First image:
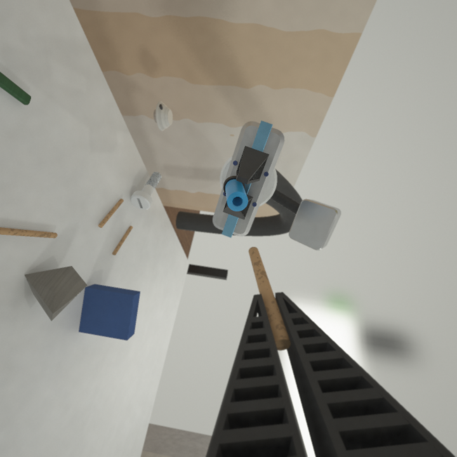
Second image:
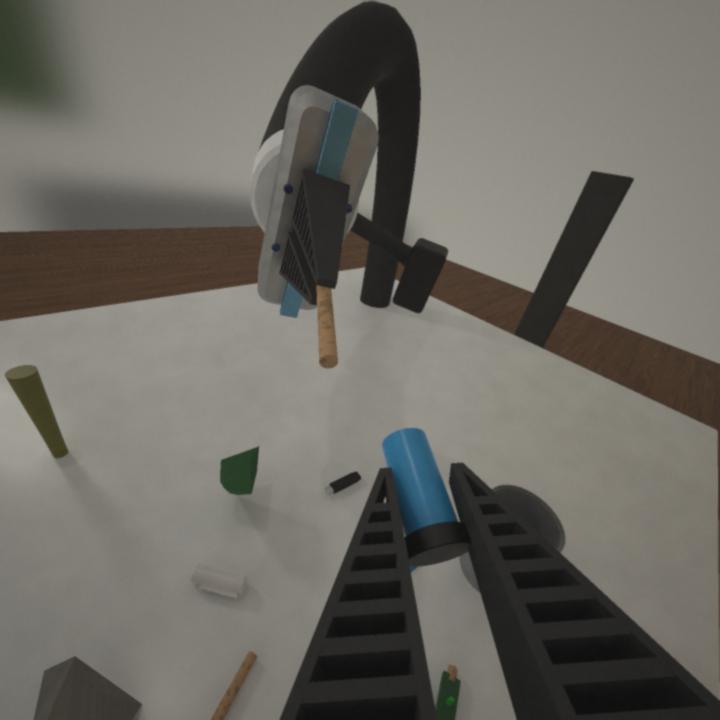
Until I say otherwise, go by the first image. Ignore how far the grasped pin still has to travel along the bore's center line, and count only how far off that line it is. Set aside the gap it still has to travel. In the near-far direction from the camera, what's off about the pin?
It's too far from the camera.
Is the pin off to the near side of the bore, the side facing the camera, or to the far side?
far
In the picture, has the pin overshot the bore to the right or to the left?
It has overshot to the right.
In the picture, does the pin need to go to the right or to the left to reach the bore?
It needs to go to the left.
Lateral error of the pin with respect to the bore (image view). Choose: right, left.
Right
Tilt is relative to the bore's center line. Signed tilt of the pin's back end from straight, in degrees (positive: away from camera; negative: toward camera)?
-4°
